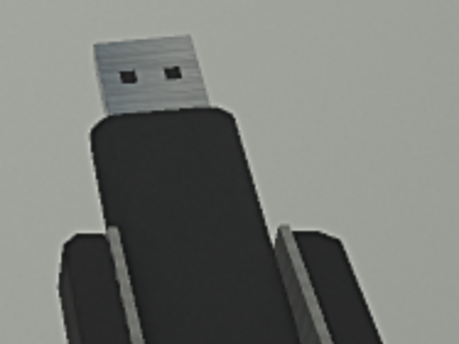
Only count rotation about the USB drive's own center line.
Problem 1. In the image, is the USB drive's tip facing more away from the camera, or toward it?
away
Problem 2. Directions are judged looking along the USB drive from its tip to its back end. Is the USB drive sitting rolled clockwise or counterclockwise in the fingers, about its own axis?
clockwise
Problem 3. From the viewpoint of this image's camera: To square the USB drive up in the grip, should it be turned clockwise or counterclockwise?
clockwise
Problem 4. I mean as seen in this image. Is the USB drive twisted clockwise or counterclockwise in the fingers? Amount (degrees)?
7.0° counterclockwise
